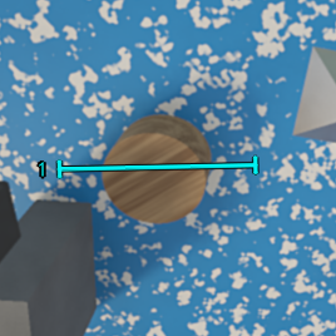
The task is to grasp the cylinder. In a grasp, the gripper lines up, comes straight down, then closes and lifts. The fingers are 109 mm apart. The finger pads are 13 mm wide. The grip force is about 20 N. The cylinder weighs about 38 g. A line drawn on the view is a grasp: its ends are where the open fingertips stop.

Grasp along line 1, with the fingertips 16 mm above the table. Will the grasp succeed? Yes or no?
Yes
